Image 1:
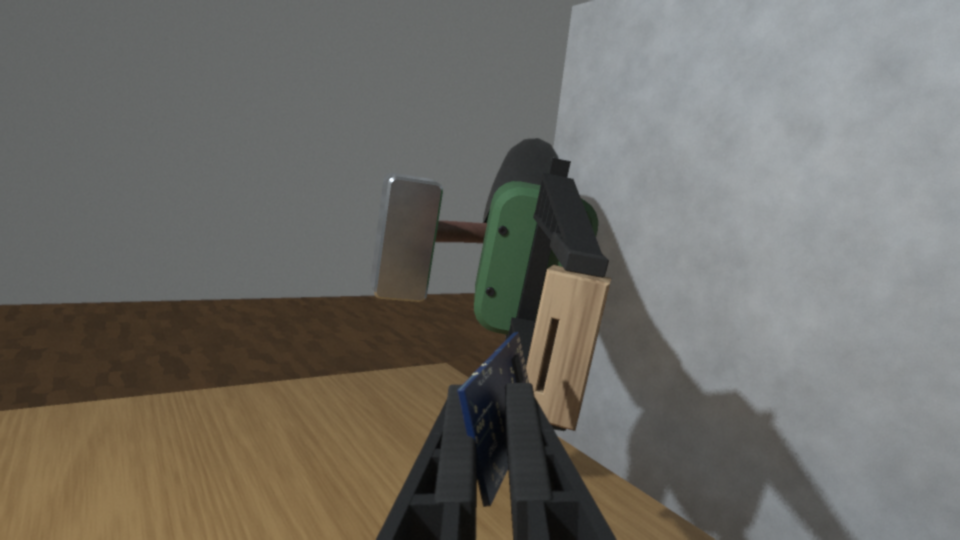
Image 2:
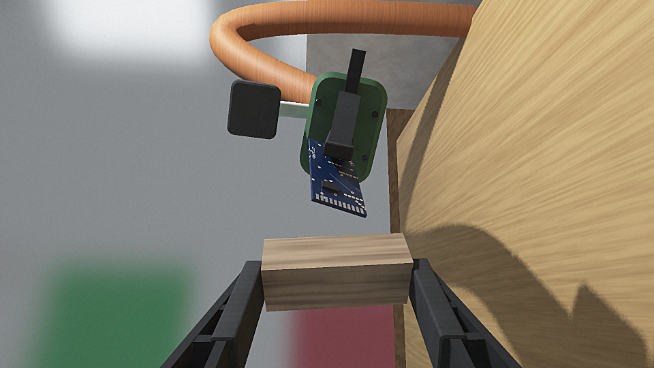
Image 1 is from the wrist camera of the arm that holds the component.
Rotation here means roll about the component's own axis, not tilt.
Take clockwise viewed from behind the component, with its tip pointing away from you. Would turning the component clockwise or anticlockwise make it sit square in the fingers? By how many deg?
Clockwise, 11°
